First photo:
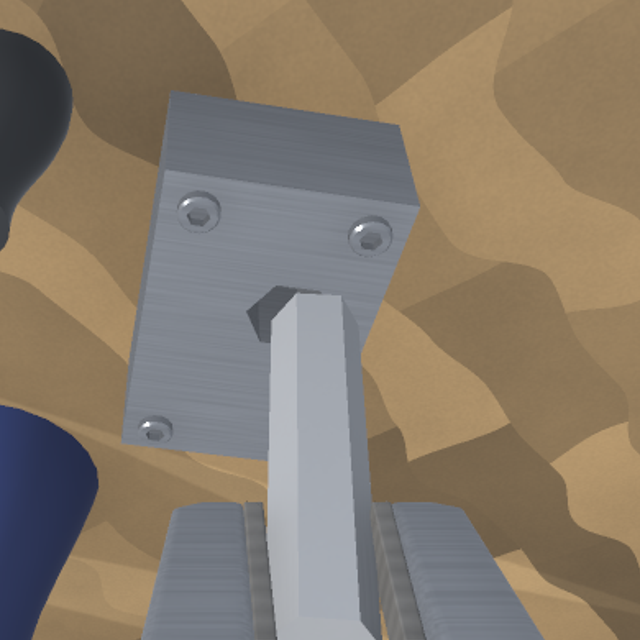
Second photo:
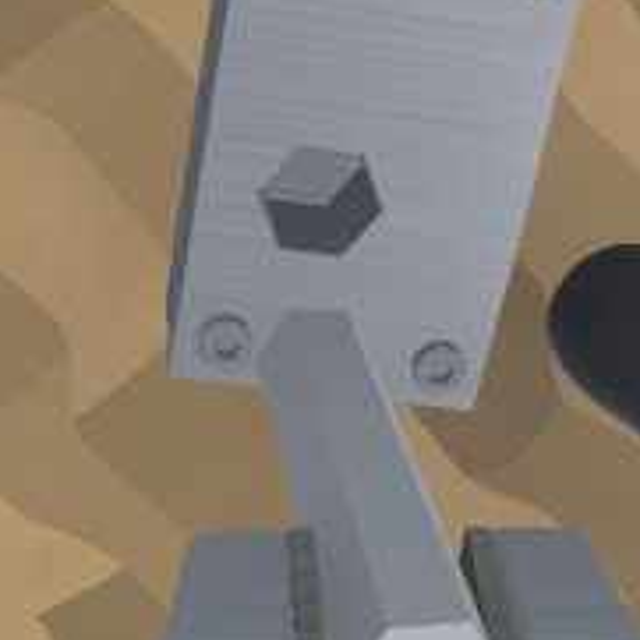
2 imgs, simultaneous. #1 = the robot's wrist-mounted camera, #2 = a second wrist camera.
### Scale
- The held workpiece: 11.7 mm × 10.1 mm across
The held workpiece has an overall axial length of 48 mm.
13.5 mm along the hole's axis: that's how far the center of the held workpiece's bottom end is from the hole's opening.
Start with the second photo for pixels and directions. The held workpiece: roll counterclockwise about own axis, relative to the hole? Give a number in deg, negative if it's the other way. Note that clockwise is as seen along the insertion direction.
9

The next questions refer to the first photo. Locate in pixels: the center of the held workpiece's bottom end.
(314, 323)

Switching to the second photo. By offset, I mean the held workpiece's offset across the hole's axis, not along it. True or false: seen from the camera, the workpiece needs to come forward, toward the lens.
True

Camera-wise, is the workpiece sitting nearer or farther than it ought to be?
farther

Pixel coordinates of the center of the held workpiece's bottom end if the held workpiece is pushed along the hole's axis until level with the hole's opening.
(300, 296)

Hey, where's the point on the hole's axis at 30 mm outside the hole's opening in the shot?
(361, 333)

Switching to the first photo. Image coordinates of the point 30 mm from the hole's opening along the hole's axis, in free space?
(301, 469)

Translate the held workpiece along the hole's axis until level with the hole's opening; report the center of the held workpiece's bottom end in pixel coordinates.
(308, 260)

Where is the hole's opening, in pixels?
(289, 317)

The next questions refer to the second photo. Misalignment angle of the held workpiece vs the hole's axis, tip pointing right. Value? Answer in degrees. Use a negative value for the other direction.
-3

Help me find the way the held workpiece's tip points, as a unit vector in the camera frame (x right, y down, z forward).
[-0.08, -0.48, 0.87]

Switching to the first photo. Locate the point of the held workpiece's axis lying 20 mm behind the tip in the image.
(317, 434)

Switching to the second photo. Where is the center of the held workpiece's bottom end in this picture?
(314, 356)

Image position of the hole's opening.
(320, 202)

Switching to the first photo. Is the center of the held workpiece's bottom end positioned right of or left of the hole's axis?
right

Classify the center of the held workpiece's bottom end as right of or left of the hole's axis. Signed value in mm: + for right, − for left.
3.5
